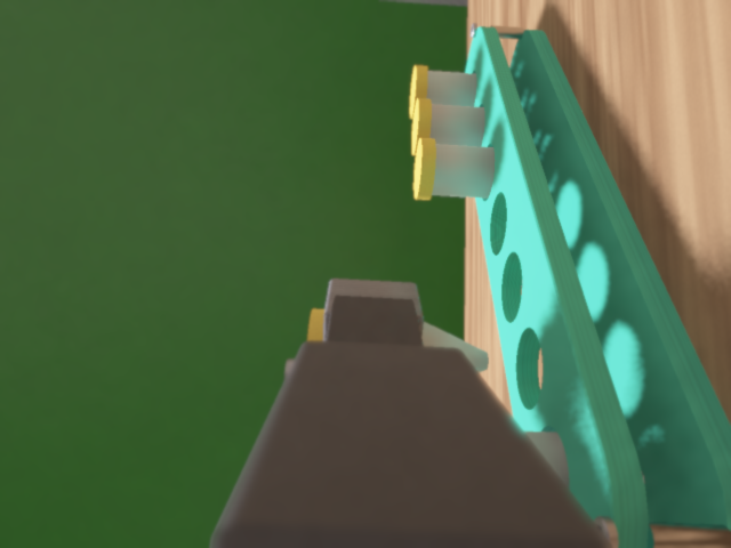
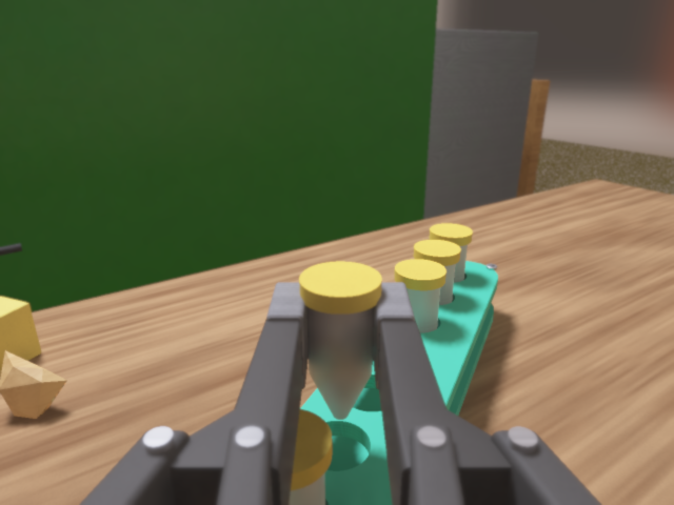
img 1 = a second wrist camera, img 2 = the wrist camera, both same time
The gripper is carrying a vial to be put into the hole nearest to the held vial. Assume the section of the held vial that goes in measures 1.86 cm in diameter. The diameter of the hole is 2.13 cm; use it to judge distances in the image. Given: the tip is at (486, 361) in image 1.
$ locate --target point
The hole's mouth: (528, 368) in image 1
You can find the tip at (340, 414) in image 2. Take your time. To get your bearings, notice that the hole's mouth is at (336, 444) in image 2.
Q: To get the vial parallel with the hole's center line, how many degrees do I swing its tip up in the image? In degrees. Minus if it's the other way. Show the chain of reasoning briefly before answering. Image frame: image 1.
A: Tip at (486, 361)
10 mm back along its center line: (448, 359)
If it were straight, that would be at (448, 359)
The difference has a component of 0.0 px down in the image
At about 3.88 px/mm, that's 0.0 / 3.88 = 0.0 mm
Its rear end leans asin(0.0 / 10) = 0° that way
Answer: 0
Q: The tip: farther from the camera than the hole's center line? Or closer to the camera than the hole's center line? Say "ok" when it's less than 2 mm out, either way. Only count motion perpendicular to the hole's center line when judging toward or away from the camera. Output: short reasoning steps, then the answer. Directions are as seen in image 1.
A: Image 1: tip at (486, 361), hole at (528, 368)
Image 2: tip at (340, 414), hole at (336, 444)
Let g be the gap along the axis, d the offset away from image 1's camera, and s the offset downward in image 1
s ≈ -1.3 mm
In image 1 it looks 10.4 mm out along the axis: 0.95 g + 0.31 d = 10.4
In image 2 it looks 1.2 mm across the axis (right is positive): -0.51 d - 0.86 s = 1.2
Solving: g = 11.0 mm, d = -0.2 mm
Answer: ok
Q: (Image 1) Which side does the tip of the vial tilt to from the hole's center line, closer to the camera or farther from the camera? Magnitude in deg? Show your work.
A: Tip at (486, 361)
10 mm back along its center line: (448, 359)
If it were straight, that would be at (448, 359)
The difference has a component of 0.0 px farther from the camera
At about 0.68 px/mm, that's 0.0 / 0.68 = 0.0 mm
Its rear end leans asin(0.0 / 10) = 0° that way
Answer: 0°
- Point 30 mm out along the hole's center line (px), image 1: (413, 362)
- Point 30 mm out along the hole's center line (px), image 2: (336, 363)
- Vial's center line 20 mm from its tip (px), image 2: (340, 359)
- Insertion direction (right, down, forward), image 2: [0.00, 0.93, 0.37]
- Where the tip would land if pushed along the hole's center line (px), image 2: (340, 443)
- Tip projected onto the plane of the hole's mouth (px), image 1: (528, 363)
